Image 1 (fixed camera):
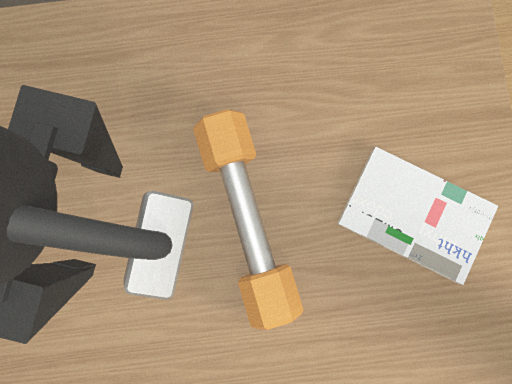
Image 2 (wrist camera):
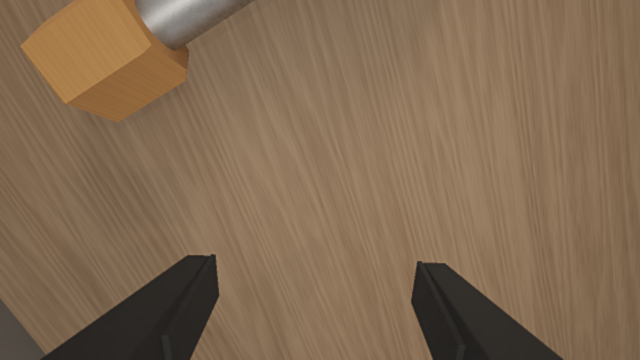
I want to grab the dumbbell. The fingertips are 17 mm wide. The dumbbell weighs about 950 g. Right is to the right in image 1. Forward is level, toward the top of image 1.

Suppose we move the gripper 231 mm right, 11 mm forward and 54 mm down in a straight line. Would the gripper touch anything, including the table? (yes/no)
no
